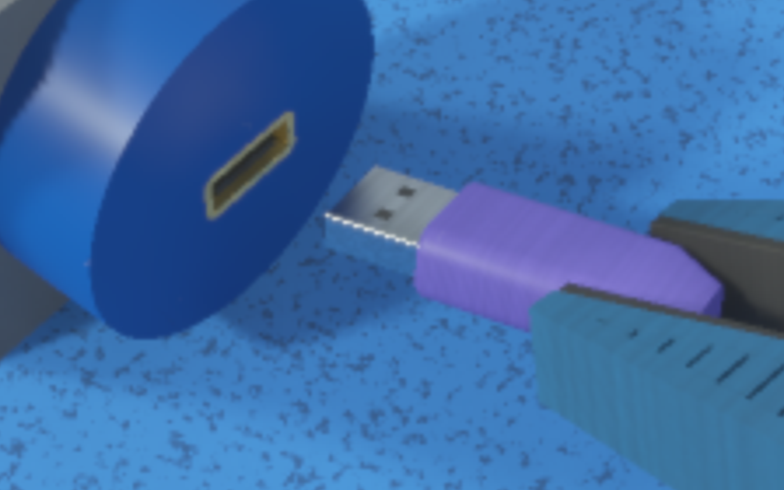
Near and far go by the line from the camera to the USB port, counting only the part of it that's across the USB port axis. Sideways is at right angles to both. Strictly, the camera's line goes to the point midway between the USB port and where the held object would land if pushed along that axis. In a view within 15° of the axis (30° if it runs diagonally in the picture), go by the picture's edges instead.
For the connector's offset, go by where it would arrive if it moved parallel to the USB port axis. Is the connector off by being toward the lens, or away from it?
Away from the lens, 7.8 mm.
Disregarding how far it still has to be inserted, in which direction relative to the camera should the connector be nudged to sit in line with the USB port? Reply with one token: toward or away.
toward
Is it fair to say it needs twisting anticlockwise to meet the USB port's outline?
Yes
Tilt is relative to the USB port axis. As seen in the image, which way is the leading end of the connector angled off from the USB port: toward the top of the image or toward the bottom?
bottom
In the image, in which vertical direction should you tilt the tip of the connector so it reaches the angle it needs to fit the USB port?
Up
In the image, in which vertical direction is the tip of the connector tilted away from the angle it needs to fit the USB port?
Down
